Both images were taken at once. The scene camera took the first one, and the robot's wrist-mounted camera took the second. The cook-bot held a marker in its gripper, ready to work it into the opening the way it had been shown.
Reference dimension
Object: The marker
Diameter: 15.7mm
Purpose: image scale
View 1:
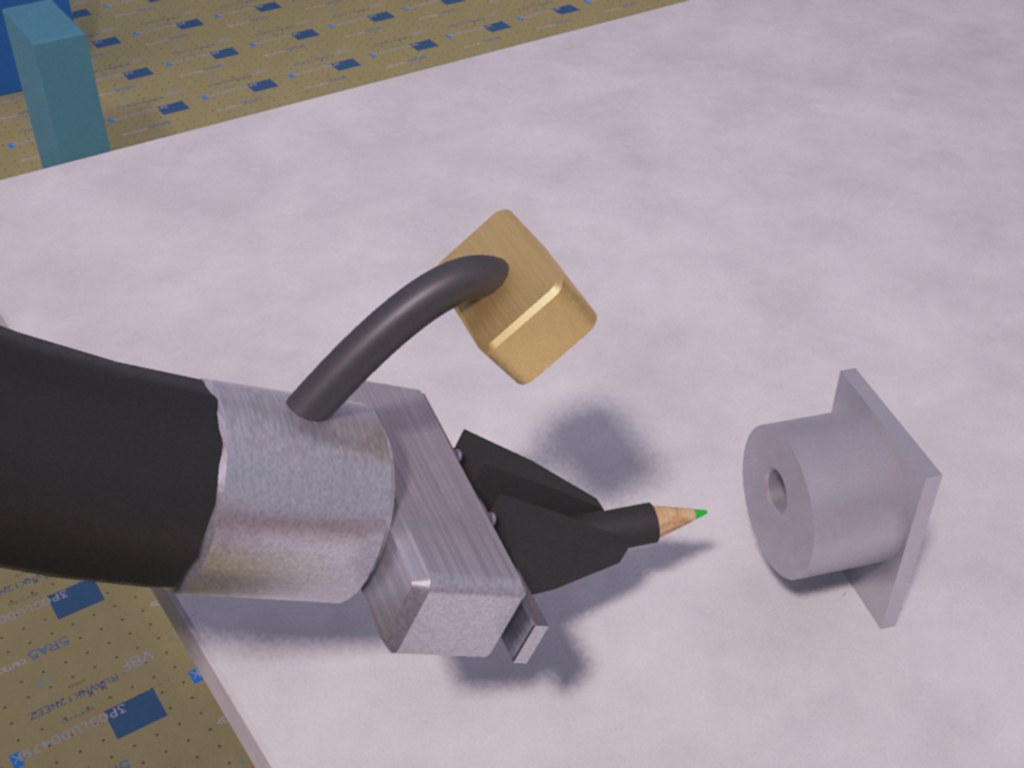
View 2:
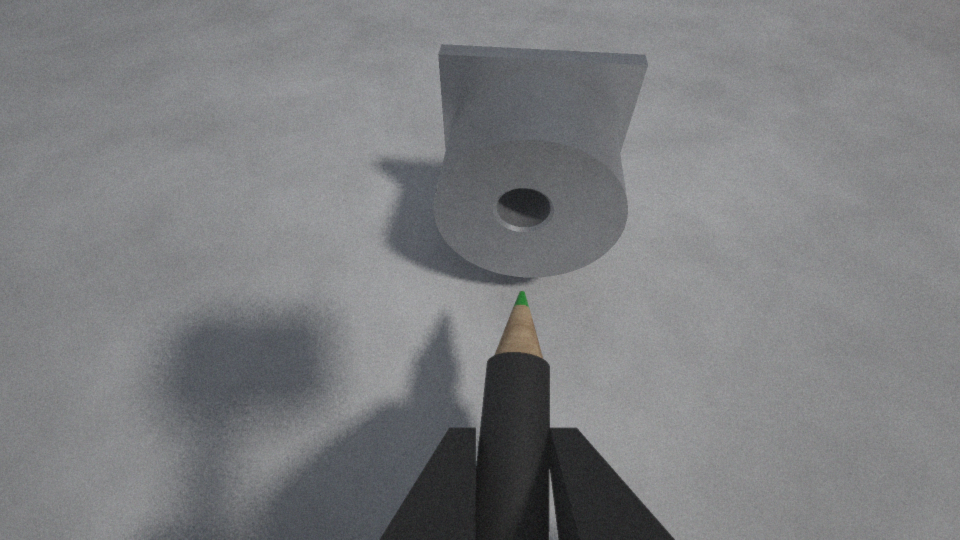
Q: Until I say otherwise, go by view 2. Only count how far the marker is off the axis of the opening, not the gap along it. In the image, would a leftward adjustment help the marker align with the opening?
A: Yes

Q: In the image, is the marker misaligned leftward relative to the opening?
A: No

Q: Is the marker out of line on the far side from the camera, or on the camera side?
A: On the far side from the camera, 2.8 mm.
